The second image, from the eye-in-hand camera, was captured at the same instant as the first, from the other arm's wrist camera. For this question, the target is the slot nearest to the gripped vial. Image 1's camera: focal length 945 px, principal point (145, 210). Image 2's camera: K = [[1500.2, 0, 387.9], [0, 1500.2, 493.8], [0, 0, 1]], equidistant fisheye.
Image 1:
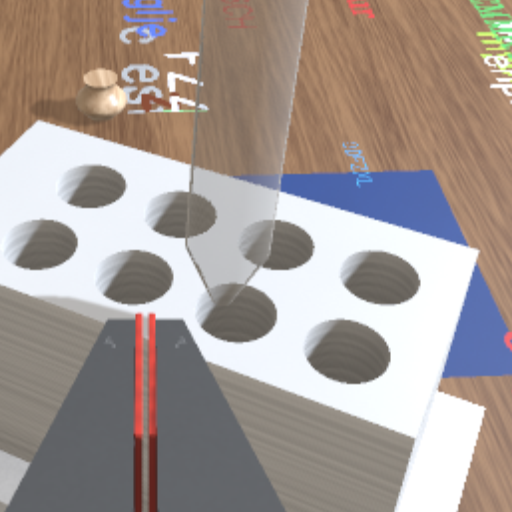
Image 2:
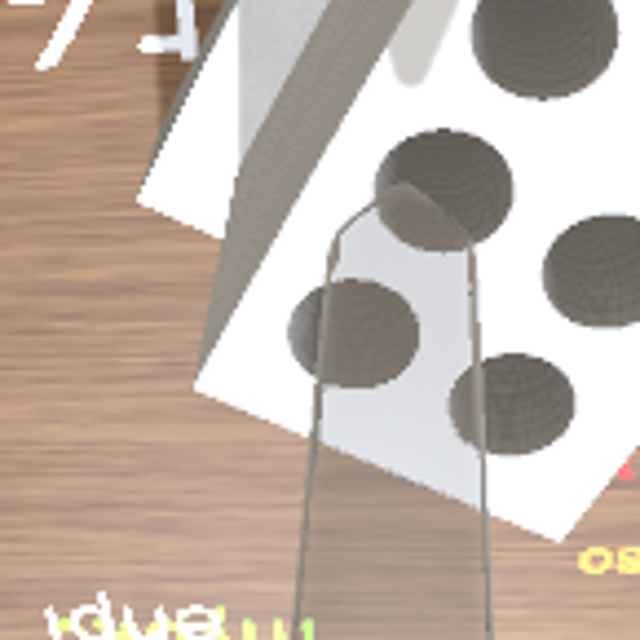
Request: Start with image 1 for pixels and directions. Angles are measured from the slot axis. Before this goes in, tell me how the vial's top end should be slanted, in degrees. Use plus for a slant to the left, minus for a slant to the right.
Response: +1.5°
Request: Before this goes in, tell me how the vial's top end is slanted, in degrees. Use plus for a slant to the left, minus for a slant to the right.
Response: -1.5°
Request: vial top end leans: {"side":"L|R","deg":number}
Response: {"side":"R","deg":1.5}
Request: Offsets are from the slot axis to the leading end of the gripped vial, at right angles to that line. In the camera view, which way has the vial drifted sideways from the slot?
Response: To the left
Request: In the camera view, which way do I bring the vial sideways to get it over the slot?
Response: To the right
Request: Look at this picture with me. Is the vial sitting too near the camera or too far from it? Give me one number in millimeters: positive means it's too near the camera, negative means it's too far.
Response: +4.8 mm
